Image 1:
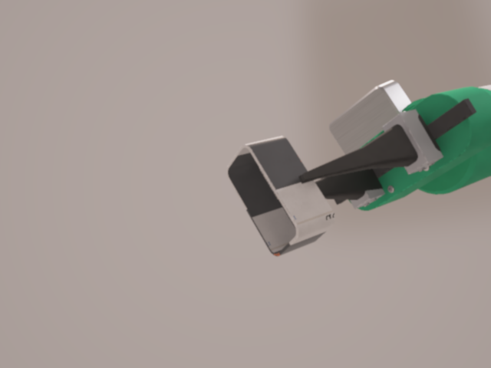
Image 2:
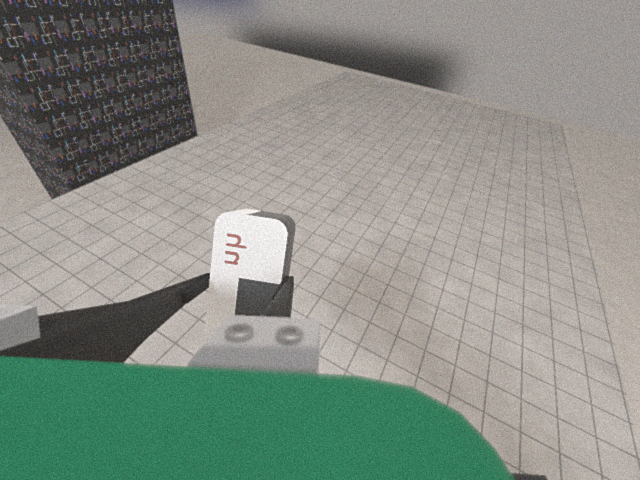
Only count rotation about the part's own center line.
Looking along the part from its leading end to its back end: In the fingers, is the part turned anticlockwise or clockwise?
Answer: anticlockwise
